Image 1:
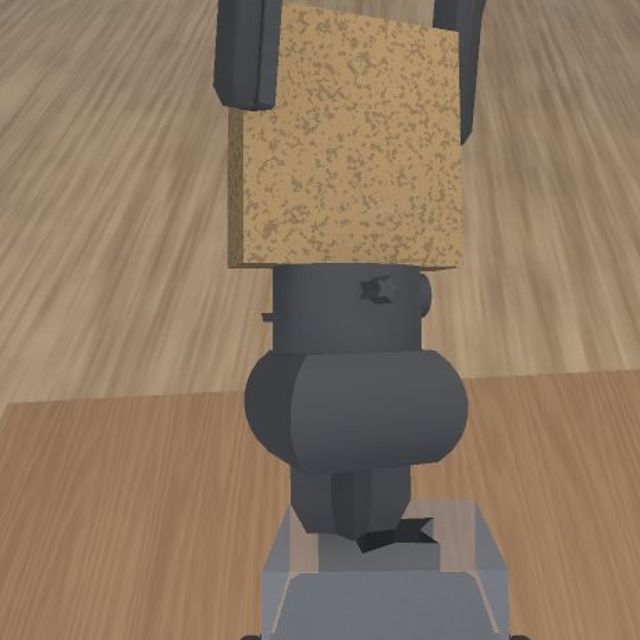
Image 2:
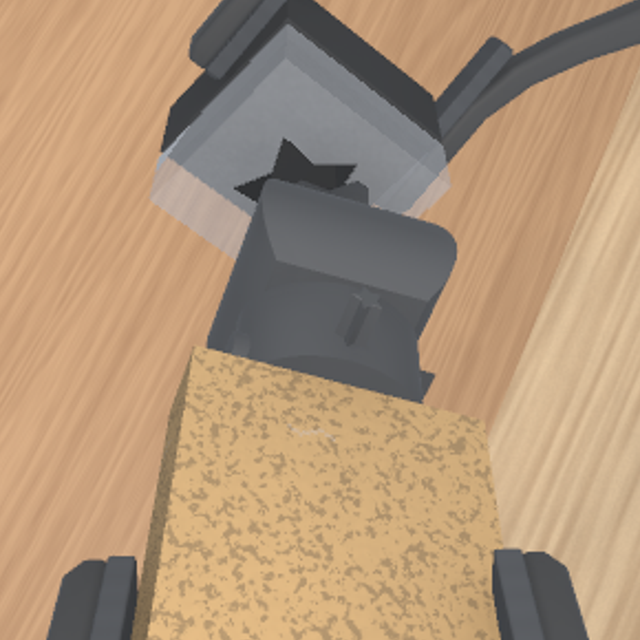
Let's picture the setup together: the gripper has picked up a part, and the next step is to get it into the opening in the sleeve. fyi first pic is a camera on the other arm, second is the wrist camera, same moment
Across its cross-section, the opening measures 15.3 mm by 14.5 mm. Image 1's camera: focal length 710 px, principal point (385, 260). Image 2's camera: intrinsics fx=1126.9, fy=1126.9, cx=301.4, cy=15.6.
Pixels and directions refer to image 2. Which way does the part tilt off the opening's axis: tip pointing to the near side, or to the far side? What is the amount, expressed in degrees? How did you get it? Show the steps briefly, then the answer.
If it were straight, the part would be seen about 35° from end-on
It's seen about 37° from end-on
Its tail end leans 37 - 35 = 2° to the far side, so its tip points to the near side
=> 2° to the near side
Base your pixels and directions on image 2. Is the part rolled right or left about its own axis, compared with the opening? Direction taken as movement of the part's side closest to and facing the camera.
left
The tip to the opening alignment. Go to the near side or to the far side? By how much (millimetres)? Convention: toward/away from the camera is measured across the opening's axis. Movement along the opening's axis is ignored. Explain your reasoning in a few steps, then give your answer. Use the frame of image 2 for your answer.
Image 2: tip at (329, 211), opening at (299, 193)
Image 1: tip at (350, 527), opening at (383, 530)
Let g be the gap along the axis, d the offset away from image 2's camera, and s the offset to the right in image 2
s ≈ 3.5 mm
In image 2 it looks 2.1 mm out along the axis: 0.56 g + 0.83 d - 0.02 s = 2.1
In image 1 it looks 0.4 mm out along the axis: 0.95 g + 0.24 d - 0.21 s = 0.4
Solving: g = 0.6 mm, d = 2.2 mm
=> 2.2 mm to the near side
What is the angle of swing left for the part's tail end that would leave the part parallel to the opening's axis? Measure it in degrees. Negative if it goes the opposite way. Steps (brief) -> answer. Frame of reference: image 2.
Tip at (329, 211)
50 mm back along its center line: (324, 593)
If it were straight, that would be at (338, 577)
The difference has a component of 13.4 px left
At about 12.64 px/mm, that's 13.4 / 12.64 = 1.1 mm
Its tail end leans asin(1.1 / 50) = 1° that way, so its tip points right
=> -1
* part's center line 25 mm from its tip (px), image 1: (348, 320)
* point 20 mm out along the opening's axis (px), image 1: (383, 366)
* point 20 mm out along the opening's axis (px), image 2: (297, 302)
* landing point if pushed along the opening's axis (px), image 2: (329, 208)
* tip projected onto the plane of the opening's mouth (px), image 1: (350, 532)
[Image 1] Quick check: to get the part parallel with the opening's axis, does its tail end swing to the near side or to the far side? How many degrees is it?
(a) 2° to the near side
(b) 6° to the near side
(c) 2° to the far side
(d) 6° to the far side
a
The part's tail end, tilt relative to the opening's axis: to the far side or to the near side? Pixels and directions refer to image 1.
far side
